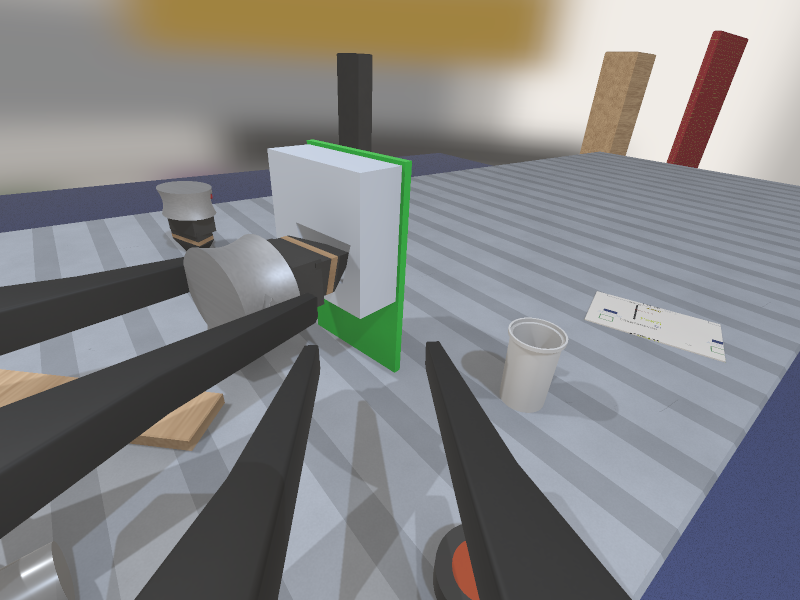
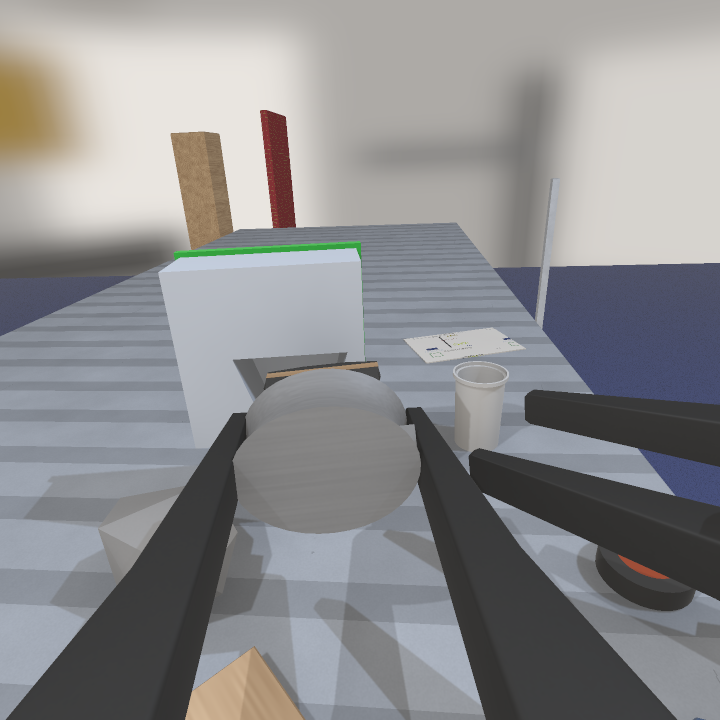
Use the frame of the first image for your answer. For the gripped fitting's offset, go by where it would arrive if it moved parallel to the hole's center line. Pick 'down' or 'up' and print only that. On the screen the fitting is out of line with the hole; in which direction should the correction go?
up
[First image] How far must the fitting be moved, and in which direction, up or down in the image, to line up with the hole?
3.2 mm up
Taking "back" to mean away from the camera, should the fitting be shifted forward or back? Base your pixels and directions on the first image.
back
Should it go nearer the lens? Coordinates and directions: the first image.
No
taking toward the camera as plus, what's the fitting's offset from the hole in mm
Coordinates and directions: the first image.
+12.0 mm
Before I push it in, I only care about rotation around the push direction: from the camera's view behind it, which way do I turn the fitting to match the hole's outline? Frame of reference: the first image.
Clockwise
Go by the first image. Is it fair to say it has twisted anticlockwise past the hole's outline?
Yes
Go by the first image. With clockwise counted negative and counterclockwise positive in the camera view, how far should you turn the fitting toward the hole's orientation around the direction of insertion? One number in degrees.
-2°
